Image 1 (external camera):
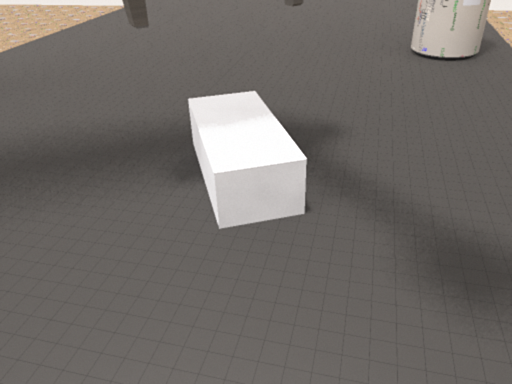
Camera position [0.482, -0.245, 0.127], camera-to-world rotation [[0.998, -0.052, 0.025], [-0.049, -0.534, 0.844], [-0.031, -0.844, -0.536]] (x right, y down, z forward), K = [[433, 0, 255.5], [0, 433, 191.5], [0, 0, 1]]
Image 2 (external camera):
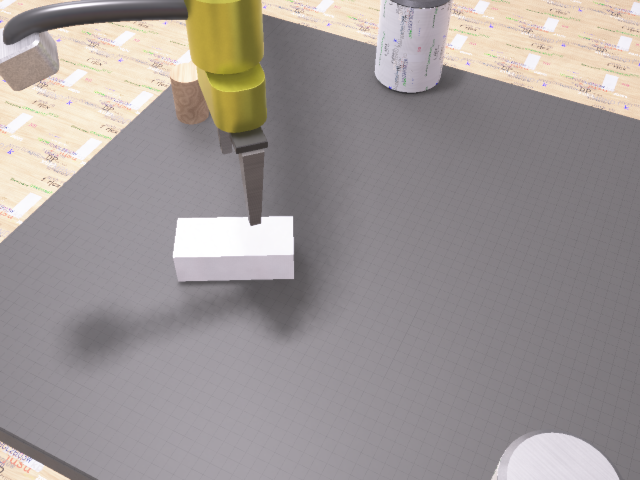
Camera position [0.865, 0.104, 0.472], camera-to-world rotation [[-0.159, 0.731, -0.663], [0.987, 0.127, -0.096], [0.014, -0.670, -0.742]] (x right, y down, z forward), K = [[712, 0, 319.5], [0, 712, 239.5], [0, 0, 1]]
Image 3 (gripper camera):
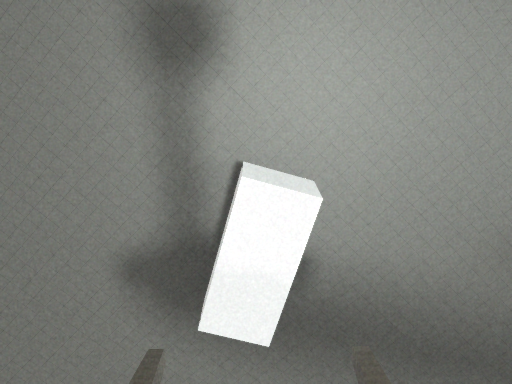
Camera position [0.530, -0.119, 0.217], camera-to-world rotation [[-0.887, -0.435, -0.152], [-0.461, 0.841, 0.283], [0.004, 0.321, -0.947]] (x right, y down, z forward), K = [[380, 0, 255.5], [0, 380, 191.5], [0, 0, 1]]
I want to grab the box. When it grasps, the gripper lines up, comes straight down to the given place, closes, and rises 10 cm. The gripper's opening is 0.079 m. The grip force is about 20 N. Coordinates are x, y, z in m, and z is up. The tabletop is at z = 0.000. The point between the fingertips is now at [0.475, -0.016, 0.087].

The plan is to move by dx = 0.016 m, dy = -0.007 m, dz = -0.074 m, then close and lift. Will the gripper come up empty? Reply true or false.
false

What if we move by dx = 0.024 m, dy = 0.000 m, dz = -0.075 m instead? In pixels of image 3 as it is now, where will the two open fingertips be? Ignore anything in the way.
[156, 249] and [288, 247]

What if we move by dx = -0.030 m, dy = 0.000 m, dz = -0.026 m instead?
[232, 339] and [390, 337]
